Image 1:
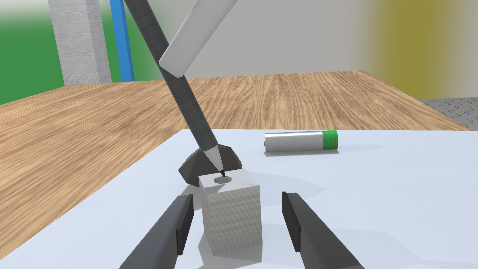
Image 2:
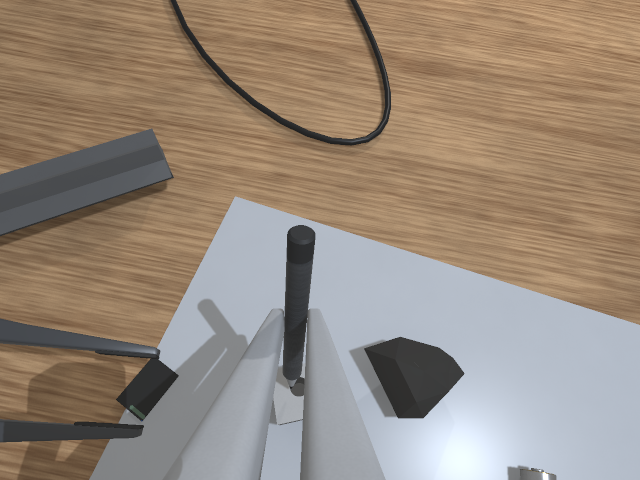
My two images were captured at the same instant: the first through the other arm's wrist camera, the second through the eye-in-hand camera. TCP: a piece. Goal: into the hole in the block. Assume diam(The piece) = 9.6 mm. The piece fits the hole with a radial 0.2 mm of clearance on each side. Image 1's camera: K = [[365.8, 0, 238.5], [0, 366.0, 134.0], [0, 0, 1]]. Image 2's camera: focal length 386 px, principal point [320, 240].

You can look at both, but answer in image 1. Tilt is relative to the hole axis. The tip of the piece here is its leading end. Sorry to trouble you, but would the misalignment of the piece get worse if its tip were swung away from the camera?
No
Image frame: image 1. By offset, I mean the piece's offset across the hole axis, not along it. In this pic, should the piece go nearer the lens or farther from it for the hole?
Farther
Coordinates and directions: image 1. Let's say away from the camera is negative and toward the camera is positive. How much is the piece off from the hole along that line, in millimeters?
+4.4 mm
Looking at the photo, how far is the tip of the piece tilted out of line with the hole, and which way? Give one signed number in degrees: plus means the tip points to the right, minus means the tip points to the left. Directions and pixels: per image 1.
20.8°
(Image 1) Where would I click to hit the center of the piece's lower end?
[224, 176]
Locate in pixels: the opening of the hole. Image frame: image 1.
[222, 179]
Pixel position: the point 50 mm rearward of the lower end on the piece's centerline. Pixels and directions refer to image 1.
[181, 91]
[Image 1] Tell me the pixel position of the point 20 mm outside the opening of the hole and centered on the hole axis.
[219, 145]
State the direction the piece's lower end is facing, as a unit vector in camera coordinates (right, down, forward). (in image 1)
[0.42, 0.87, 0.25]
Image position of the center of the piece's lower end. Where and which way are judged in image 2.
[290, 388]
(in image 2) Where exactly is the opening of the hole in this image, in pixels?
[299, 386]
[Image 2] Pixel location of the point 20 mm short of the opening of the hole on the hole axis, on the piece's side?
[299, 382]
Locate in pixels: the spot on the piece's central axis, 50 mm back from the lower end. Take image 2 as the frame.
[294, 336]
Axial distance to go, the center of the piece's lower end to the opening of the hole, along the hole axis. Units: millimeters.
3.5 mm
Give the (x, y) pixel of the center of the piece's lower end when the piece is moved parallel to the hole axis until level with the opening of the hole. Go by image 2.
[291, 388]
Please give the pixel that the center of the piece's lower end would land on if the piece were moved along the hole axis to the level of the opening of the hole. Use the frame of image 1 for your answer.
[225, 182]
